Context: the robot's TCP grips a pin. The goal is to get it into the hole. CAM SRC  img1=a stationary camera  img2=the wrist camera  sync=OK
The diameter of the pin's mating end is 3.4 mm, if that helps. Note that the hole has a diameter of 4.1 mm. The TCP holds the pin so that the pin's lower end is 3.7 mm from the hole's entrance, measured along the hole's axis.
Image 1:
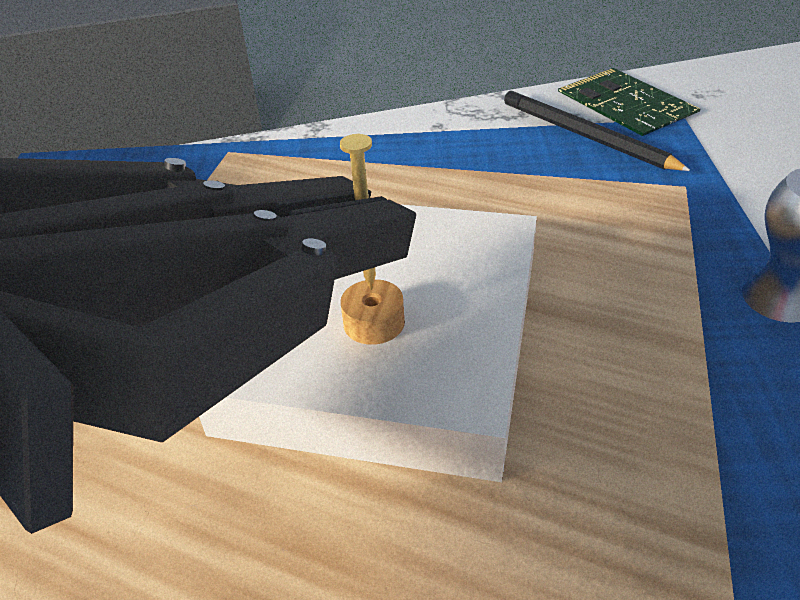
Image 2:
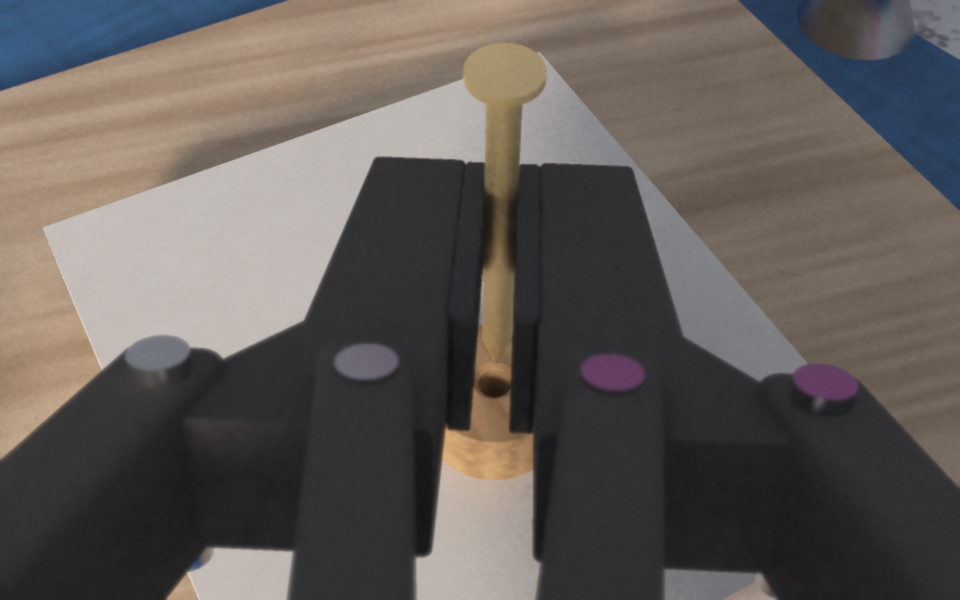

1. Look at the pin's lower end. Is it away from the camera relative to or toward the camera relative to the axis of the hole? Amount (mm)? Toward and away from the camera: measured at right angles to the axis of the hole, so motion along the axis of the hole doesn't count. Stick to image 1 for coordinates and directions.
0 mm
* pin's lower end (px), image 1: (371, 289)
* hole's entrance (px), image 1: (371, 299)
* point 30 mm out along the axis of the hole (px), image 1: (362, 210)
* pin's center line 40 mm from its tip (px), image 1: (357, 161)
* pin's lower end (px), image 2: (496, 362)
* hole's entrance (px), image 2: (494, 380)
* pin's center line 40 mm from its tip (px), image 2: (503, 114)
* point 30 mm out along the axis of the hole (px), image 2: (501, 214)
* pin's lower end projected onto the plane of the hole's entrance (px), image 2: (495, 379)
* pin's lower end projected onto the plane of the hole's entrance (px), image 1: (372, 299)

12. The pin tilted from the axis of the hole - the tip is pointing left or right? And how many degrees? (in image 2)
0°
